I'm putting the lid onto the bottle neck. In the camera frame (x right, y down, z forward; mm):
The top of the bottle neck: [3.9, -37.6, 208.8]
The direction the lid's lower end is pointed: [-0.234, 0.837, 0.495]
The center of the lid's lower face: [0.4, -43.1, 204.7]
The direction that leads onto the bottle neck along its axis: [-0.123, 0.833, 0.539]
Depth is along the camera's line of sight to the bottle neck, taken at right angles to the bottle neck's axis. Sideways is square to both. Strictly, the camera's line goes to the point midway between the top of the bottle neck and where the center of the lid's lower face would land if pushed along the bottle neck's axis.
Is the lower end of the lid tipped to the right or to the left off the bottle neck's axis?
Left
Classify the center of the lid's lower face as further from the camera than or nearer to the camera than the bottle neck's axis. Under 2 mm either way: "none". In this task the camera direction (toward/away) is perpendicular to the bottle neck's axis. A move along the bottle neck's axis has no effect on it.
none
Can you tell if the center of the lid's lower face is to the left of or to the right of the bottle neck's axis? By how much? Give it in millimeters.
4 mm left
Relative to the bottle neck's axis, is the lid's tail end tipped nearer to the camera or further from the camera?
Further
